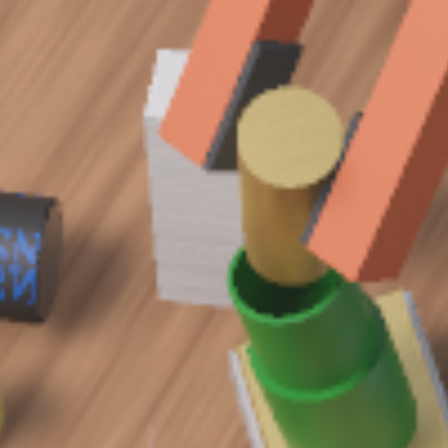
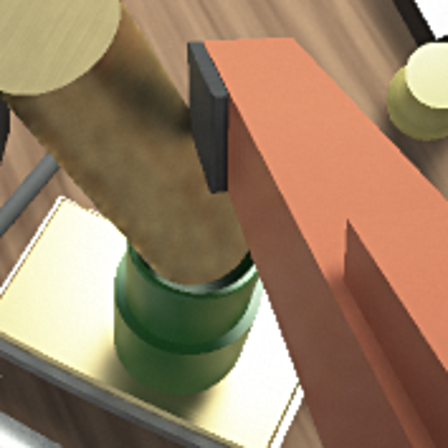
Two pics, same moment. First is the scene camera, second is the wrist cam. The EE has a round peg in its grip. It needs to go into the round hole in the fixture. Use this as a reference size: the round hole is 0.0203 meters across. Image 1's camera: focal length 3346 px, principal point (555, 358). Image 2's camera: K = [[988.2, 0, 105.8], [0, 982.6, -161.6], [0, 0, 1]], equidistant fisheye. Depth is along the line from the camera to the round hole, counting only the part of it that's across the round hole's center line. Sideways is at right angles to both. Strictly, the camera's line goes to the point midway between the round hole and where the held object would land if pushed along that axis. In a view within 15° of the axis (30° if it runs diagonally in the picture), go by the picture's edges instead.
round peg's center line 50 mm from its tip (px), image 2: (63, 52)
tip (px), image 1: (292, 239)
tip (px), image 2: (198, 232)
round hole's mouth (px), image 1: (287, 270)
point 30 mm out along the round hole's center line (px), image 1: (247, 174)
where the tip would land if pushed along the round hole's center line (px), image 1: (301, 262)
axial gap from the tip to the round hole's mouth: 7.4 mm
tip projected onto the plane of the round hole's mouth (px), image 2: (194, 251)
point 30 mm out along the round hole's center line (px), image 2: (214, 145)
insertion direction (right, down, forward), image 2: [0.01, 0.73, 0.69]
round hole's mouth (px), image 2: (198, 234)
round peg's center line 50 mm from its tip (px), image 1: (290, 146)
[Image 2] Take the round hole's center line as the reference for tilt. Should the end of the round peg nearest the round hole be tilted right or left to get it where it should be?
left
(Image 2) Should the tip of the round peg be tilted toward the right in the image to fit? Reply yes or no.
no
